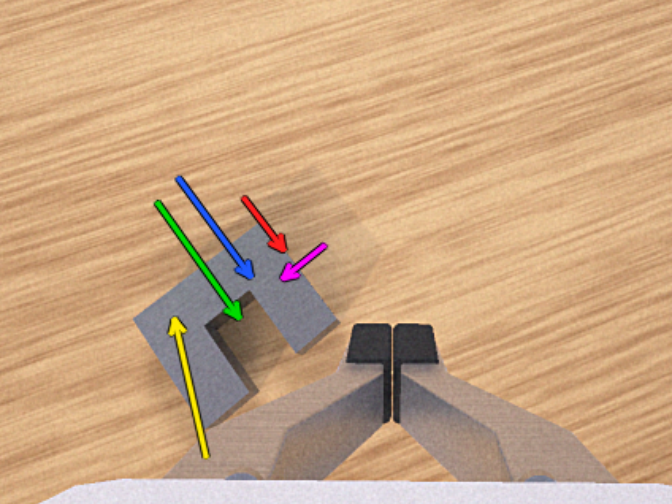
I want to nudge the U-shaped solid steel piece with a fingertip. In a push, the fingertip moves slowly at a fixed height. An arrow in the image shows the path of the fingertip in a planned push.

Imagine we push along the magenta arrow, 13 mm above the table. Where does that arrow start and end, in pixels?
From (324, 245) to (283, 278)

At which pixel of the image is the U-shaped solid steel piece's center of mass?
(236, 315)

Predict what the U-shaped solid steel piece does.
It slides along with almost no turn.
